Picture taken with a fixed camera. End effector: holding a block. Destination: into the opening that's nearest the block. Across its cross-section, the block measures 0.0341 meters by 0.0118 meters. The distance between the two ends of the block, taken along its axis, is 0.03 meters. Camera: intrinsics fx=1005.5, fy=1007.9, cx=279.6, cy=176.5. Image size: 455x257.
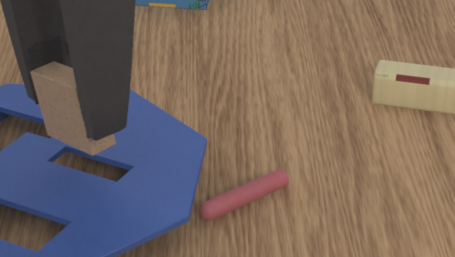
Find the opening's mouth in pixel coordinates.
[90, 163]
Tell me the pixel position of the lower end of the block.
[81, 140]
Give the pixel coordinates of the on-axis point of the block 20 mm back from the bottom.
[70, 96]
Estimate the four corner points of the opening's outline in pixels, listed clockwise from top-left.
[46, 160], [65, 146], [134, 166], [116, 181]
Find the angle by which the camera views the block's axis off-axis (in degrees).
66
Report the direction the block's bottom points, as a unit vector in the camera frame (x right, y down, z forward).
[0.13, 0.87, 0.48]
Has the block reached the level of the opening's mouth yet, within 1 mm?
no
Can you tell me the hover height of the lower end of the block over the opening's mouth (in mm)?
14
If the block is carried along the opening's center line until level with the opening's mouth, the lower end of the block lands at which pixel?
[84, 168]
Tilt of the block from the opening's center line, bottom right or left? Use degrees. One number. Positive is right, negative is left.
7
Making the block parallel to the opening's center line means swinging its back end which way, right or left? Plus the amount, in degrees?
7° right
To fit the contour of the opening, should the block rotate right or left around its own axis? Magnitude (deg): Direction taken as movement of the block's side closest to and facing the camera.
20° right
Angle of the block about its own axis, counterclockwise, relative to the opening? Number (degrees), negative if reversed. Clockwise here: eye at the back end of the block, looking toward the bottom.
-20
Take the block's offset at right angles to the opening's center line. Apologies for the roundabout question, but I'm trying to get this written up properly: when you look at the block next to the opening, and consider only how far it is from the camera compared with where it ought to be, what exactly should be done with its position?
Move it farther from the camera
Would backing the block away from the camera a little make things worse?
No
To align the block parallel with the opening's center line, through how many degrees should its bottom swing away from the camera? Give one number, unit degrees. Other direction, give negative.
6
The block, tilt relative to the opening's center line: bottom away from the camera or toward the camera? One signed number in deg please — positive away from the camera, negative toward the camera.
-6
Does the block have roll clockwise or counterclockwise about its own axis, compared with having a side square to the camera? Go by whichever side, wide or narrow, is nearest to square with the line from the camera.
counterclockwise
